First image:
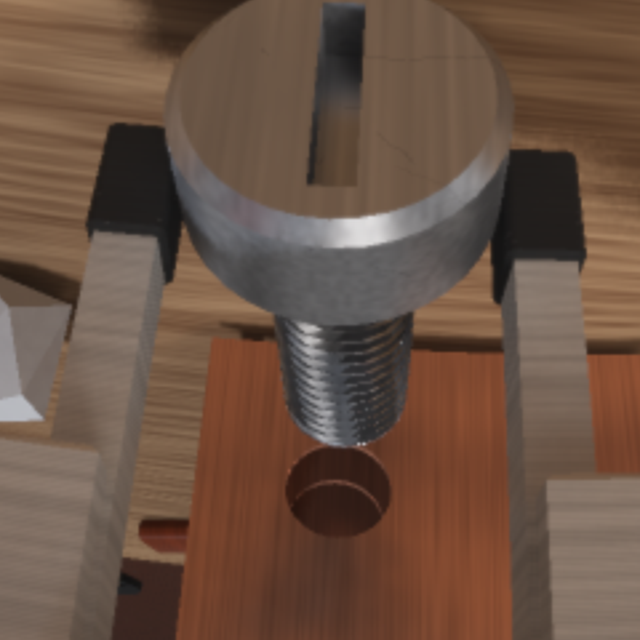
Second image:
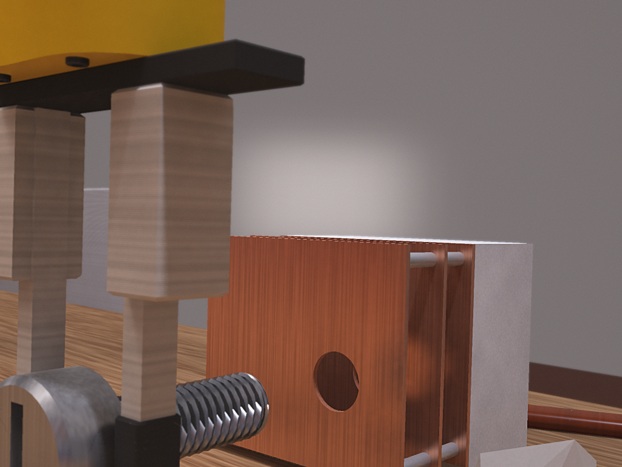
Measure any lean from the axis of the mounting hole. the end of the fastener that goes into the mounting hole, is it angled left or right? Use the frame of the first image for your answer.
right

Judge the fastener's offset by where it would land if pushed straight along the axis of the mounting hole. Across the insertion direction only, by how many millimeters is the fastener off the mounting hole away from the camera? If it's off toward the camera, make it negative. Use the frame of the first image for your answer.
+1 mm

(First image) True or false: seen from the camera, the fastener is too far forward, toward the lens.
False

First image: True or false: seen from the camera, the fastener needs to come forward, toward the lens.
True
